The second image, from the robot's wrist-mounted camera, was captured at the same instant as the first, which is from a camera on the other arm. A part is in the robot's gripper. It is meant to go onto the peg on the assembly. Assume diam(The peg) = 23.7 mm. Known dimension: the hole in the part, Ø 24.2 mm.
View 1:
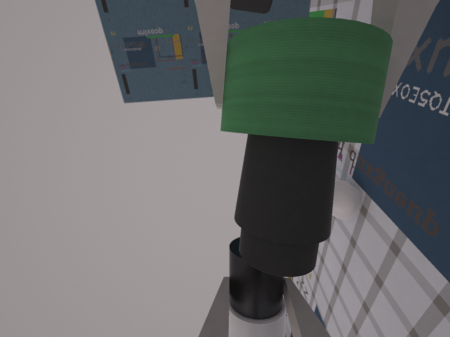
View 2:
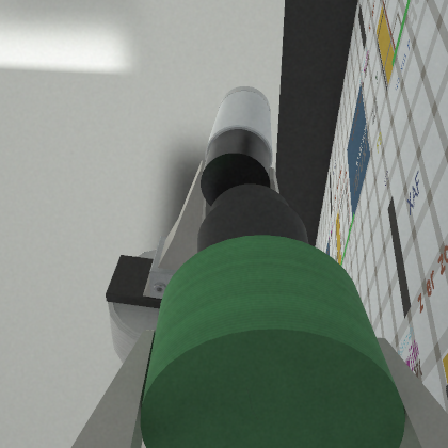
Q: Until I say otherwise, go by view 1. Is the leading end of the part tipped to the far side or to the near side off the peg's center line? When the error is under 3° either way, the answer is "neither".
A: neither
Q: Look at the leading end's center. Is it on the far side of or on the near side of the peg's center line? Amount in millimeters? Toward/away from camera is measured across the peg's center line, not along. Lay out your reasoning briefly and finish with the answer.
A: View 1: leading end at [276, 253], peg at [256, 246]
View 2: leading end at [249, 220], peg at [235, 185]
Let g be the gap along the axis, d the offset away from view 1's camera, and s the offset to the right in view 1
s ≈ 7.9 mm
In view 1 it looks -2.2 mm out along the axis: 0.9 g + 0.44 d - 0.02 s = -2.2
In view 2 it looks 11.2 mm out along the axis: 0.44 g - 0.89 d + 0.11 s = 11.2
Solving: g = 2.7 mm, d = -10.3 mm
Answer: near side, 10.3 mm
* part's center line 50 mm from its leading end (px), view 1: [293, 120]
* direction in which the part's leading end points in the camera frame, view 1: [-0.08, 0.98, 0.17]
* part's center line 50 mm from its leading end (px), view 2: [261, 337]
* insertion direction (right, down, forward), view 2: [0.11, -0.32, 0.94]
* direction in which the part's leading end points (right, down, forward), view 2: [0.03, -0.35, 0.93]
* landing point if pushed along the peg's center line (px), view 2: [250, 216]
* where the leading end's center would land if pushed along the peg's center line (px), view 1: [275, 260]
